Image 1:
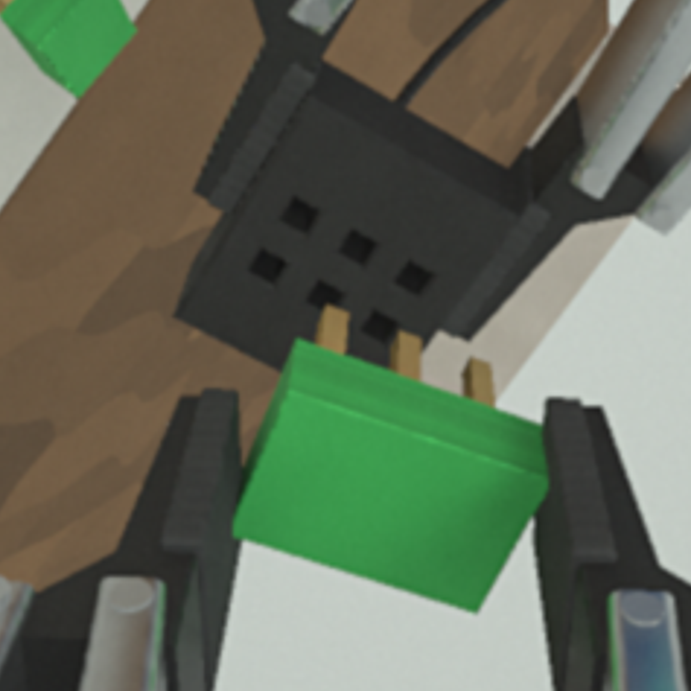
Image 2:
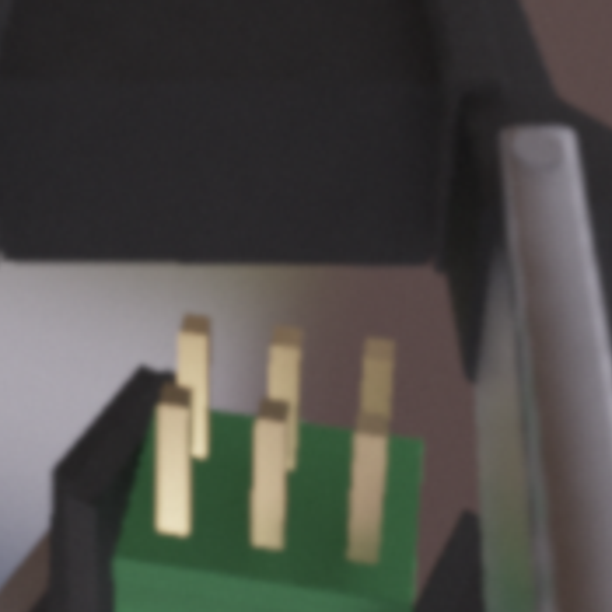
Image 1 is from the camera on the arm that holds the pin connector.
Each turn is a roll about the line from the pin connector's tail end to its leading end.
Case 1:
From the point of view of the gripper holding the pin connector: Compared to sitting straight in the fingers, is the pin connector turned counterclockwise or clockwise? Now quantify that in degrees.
Clockwise, 21°
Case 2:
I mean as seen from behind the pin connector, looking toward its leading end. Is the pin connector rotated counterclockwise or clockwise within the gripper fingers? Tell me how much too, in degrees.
Clockwise, 21°
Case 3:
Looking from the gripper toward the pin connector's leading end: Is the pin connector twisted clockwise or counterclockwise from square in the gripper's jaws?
Clockwise
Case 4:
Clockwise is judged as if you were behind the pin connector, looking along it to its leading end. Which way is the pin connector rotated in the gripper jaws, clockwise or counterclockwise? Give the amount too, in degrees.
Clockwise, 21°
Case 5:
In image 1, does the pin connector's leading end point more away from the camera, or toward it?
Away
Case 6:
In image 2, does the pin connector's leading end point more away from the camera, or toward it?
Toward
